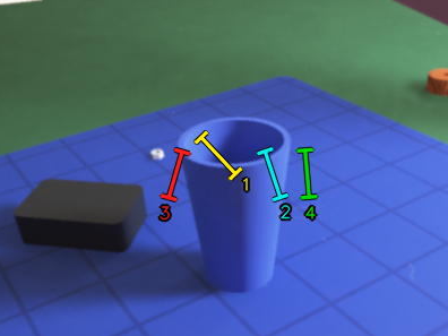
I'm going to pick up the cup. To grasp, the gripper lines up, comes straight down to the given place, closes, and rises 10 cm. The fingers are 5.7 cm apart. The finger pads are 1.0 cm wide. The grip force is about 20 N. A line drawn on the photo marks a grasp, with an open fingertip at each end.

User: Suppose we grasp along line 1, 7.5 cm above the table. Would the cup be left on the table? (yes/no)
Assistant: no
